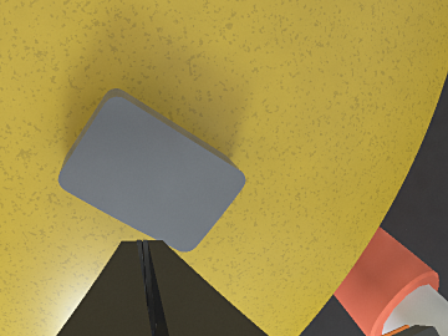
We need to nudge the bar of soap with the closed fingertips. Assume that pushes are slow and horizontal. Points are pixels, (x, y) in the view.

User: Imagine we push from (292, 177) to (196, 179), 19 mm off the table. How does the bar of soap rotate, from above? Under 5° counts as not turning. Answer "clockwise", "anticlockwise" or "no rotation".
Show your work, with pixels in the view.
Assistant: In the view, it goes mostly left.
The center of mass is at (152, 173). Projected to the push's height, it's at (153, 178).
The push's line passes through the center of mass.
Pushing left, through the center of mass, slides it with almost no turn.
Answer: no rotation
